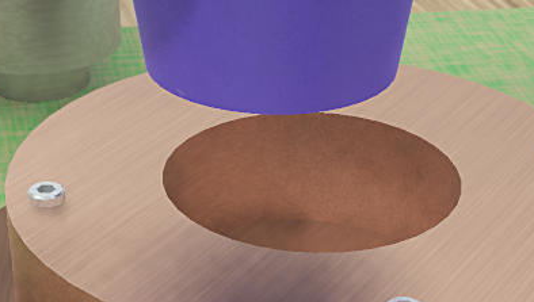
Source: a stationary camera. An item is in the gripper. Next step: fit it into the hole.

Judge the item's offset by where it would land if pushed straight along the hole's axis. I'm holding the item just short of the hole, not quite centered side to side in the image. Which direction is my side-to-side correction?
Rightward.
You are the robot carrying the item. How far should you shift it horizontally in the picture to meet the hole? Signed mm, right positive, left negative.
+8.5 mm
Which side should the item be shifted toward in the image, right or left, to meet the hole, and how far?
Right, 8.5 mm
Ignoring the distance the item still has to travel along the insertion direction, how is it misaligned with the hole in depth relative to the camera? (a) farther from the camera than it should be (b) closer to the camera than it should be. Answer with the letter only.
b
